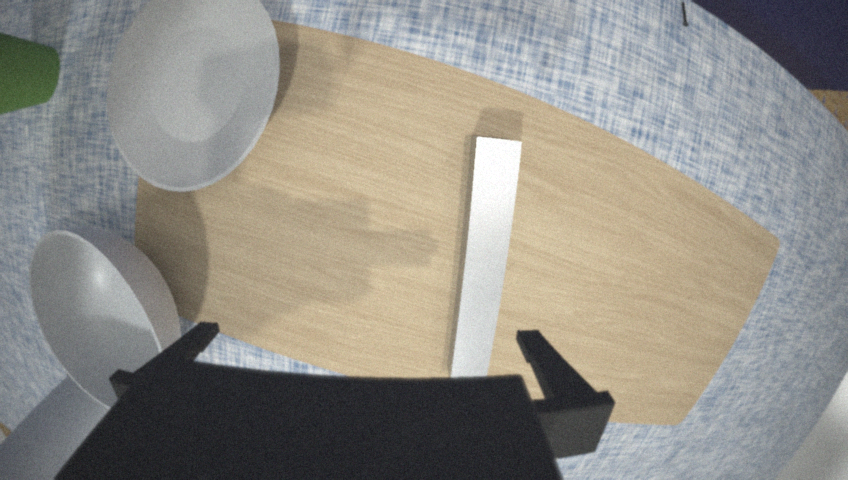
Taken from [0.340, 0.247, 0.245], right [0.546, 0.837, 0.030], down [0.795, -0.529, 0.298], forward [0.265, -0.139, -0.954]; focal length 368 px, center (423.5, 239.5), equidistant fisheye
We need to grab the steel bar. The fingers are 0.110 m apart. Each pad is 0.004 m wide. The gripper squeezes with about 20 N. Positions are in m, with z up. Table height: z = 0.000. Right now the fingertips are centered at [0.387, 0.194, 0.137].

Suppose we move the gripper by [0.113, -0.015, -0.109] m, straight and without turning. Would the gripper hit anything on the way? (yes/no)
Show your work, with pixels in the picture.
Path of the gripper's tip: [359, 335] to [455, 372]
Height above the table: 0.137 m to 0.027 m
Nothing is in the way.
Answer: no
